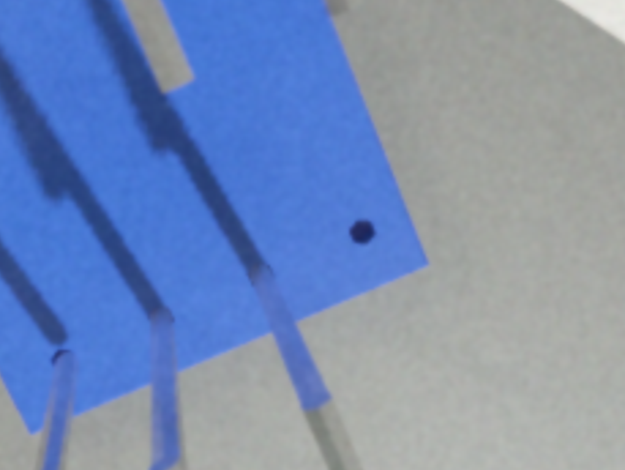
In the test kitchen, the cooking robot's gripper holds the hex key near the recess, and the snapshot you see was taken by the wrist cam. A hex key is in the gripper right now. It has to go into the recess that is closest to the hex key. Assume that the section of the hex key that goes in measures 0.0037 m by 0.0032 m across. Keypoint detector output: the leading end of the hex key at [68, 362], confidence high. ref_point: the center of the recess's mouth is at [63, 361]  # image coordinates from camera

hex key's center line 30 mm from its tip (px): [54, 444]
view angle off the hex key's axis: 21 deg
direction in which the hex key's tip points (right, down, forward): [-0.01, -0.28, 0.96]
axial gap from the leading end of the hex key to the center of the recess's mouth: 4.3 mm
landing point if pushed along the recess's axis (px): [69, 353]

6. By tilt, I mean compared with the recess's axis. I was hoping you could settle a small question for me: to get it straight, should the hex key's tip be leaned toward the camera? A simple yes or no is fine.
No

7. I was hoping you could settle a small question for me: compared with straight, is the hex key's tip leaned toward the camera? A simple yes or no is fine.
Yes

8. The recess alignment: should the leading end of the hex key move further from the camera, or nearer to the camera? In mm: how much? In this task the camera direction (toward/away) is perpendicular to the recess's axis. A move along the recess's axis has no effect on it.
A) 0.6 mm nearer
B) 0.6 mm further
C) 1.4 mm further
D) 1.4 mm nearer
C

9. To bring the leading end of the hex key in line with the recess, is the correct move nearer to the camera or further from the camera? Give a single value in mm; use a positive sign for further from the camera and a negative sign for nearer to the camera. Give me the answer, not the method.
1.4

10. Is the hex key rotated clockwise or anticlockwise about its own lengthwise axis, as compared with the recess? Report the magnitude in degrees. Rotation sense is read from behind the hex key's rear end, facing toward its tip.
Can't tell exactly from this view: probably between 20 deg clockwise and 9 deg anticlockwise. A closer look or another angle would help.

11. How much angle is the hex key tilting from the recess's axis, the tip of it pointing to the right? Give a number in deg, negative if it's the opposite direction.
-1
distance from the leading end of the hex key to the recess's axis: 1.6 mm
